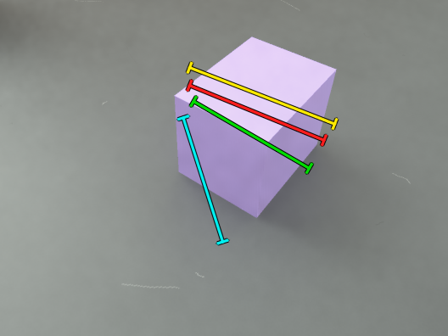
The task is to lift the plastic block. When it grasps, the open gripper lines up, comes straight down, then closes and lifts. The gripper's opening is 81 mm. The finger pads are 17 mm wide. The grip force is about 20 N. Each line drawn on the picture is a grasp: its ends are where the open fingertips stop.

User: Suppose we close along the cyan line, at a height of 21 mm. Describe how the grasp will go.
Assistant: It slips out as the fingers close.
